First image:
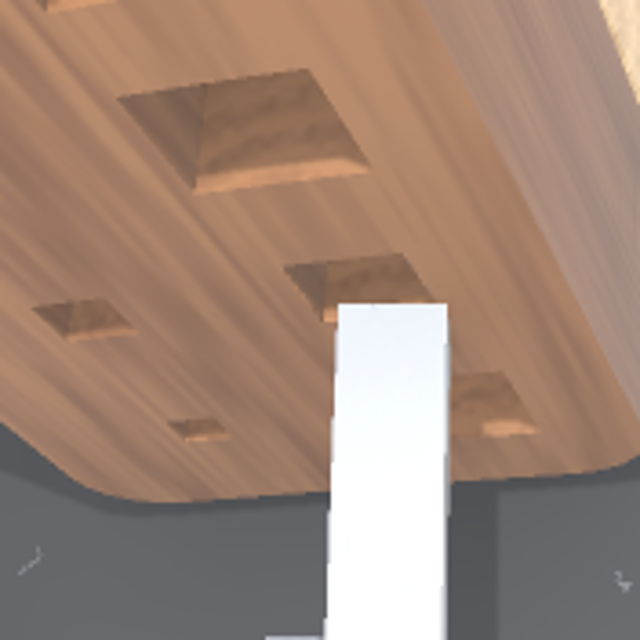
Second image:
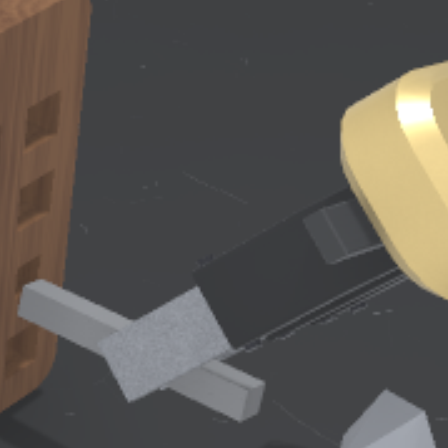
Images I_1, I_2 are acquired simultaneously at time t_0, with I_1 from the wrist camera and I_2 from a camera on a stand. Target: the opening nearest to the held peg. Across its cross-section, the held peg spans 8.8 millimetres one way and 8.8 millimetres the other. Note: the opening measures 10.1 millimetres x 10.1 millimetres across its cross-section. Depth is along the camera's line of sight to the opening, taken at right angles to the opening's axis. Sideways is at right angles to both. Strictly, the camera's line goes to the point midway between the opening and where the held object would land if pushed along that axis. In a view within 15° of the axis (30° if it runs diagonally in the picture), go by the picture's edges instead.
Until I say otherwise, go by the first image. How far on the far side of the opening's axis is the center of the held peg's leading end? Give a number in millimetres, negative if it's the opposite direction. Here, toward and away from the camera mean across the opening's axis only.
6.2
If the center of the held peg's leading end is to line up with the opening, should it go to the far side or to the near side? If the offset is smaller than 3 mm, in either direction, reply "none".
Near side
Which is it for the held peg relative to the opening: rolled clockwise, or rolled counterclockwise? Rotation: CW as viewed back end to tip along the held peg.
Clockwise
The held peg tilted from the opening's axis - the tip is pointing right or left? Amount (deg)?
Left, 1.6 degrees
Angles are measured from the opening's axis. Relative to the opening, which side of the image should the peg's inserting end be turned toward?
Right
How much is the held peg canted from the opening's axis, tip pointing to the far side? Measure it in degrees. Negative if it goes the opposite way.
2.7
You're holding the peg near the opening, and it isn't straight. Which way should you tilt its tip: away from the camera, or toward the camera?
toward
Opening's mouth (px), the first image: (361, 289)
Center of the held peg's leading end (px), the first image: (395, 329)
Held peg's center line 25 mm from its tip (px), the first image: (388, 609)
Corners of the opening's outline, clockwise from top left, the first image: (280, 267), (401, 254), (439, 310), (323, 321)
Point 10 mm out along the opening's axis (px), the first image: (353, 401)
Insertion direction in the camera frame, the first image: [0.02, -0.97, 0.25]
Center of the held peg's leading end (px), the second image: (29, 296)
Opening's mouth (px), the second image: (28, 276)
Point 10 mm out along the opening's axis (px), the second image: (58, 292)
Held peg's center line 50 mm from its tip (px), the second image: (190, 373)
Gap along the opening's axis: 0.5 mm
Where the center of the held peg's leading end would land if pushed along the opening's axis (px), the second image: (28, 296)
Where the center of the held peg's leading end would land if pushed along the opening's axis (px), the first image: (396, 324)
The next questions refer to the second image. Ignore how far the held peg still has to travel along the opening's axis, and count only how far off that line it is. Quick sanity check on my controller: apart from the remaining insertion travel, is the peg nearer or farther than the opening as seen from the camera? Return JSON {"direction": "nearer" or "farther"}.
{"direction": "farther"}
